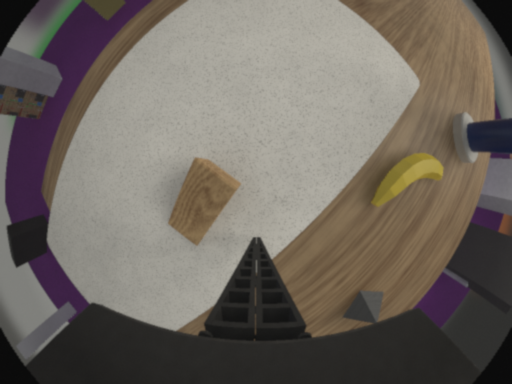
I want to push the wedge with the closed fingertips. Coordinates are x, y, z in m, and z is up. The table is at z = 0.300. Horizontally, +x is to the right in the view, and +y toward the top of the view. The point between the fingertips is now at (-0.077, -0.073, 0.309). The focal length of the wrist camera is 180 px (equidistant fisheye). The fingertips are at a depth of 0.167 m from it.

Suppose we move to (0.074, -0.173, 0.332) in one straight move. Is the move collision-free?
Yes

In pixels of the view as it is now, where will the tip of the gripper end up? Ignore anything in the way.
(376, 310)

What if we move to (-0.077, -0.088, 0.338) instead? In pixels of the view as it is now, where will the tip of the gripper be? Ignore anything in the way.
(256, 269)

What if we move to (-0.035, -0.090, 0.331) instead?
(303, 265)
